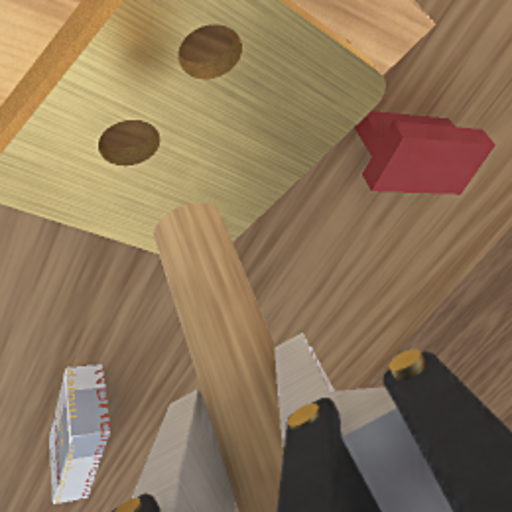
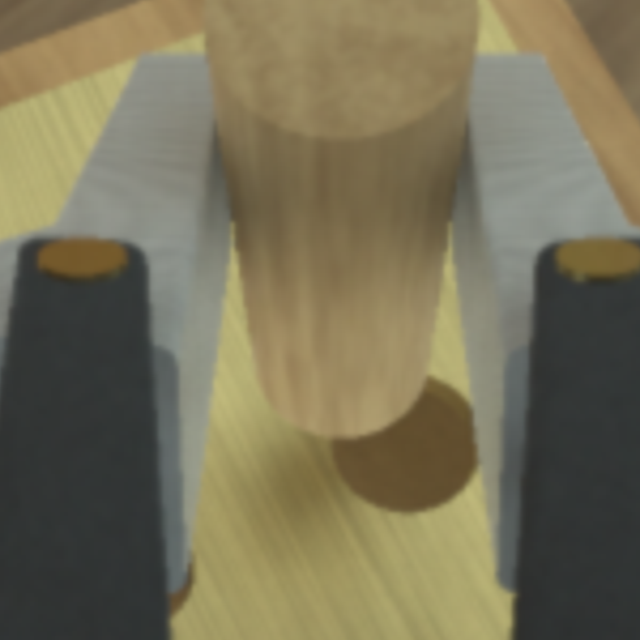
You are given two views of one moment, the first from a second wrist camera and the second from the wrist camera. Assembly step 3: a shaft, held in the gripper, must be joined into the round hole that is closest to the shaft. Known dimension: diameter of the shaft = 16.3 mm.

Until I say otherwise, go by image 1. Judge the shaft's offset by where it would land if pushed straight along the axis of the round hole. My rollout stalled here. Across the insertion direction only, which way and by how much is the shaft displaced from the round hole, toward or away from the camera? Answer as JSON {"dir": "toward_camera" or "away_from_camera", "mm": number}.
{"dir": "toward_camera", "mm": 1.0}
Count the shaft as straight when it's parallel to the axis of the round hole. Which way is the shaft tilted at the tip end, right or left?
Left
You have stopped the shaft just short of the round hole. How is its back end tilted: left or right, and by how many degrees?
Right, 4°
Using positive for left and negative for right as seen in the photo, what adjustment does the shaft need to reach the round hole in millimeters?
+9.1 mm
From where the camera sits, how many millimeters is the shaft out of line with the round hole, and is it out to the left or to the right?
9.1 mm, to the right
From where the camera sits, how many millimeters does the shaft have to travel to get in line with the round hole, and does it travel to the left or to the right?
9.1 mm, to the left
